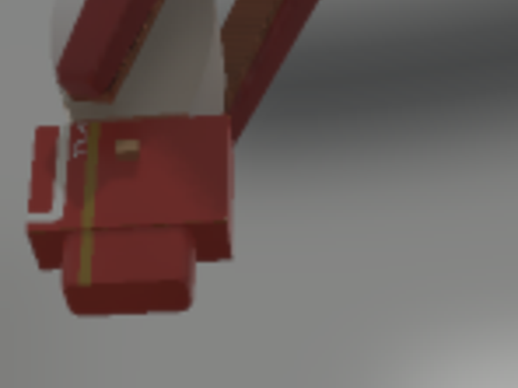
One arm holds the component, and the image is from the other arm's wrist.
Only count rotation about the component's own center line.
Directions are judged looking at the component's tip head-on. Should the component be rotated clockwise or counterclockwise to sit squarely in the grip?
Counterclockwise

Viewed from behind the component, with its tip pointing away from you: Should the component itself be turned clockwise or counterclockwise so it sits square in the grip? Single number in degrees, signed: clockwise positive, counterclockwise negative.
23.0
